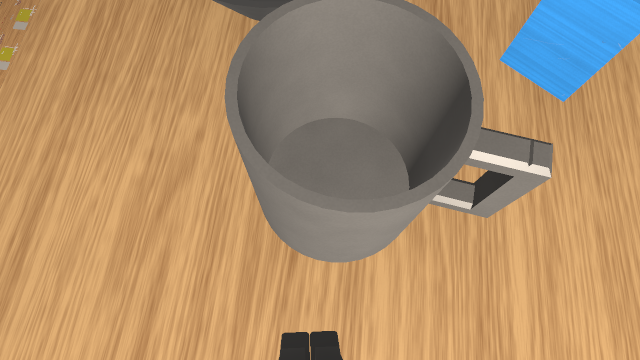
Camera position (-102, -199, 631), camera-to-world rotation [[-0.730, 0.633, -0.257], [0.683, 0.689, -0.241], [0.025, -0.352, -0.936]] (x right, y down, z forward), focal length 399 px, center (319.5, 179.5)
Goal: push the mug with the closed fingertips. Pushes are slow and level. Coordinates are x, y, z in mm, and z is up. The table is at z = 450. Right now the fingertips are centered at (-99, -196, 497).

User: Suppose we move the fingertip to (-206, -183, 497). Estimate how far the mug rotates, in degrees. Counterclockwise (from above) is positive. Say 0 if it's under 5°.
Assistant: 15

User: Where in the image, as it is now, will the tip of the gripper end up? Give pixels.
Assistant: (544, 158)

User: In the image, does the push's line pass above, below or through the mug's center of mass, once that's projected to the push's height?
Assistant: Below it
